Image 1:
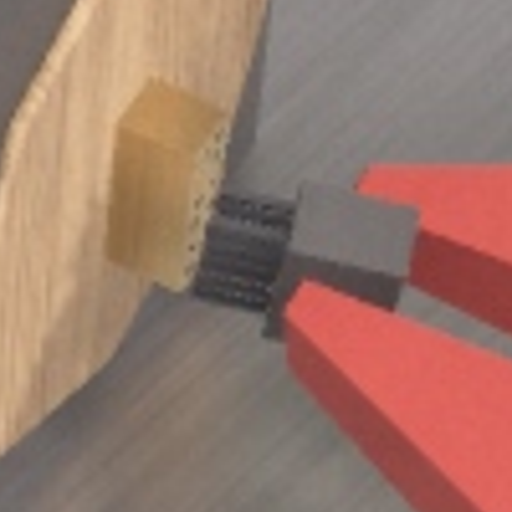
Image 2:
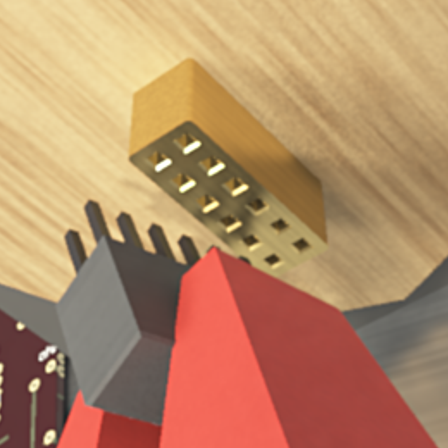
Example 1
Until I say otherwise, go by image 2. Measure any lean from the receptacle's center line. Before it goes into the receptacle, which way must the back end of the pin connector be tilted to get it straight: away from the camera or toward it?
The back end must be tilted 8° away from the camera.
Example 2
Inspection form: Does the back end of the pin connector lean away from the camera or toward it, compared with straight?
The back end leans 8° toward the camera.
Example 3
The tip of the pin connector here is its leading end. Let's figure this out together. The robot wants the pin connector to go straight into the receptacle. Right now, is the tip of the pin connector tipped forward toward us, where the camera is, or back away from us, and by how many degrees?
Back away from us, 8 degrees.
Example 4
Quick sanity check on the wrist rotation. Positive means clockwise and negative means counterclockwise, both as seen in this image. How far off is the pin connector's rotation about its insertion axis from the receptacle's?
-15°
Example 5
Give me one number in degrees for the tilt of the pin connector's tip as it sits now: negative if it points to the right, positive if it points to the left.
+17°
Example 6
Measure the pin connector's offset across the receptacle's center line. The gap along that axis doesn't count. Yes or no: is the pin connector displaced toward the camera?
No
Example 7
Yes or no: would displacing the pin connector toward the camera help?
Yes
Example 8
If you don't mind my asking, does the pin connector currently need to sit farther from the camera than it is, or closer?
closer
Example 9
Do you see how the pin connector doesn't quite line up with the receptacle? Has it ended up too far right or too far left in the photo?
It's ended up too far left.
